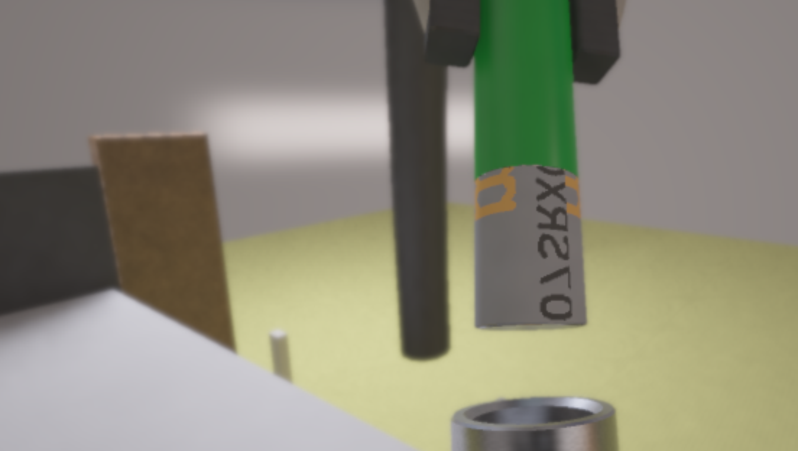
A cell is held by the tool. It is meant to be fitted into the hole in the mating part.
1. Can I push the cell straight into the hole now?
No. Swing the cell's back end 5° toward the camera, pivoting on its tip. Shift the cell 2.5 mm away from the camera. Then push it straight in.
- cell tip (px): (530, 328)
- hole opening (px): (532, 409)
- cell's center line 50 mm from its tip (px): (522, 56)
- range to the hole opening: 8.7 cm
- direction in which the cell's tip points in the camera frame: [0.02, 0.96, -0.26]
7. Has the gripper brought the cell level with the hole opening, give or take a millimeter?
no
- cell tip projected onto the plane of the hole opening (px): (535, 412)
